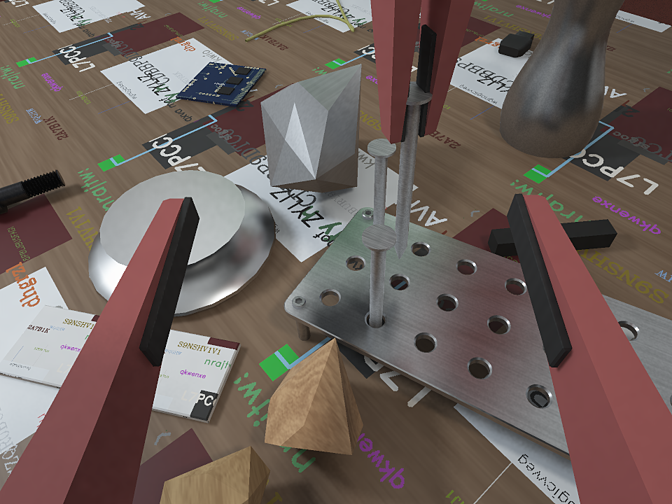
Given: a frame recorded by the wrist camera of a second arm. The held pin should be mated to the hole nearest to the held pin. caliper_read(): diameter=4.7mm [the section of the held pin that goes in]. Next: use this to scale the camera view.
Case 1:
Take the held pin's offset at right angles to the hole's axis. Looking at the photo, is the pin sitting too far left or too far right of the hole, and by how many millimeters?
Too far left, 1 mm
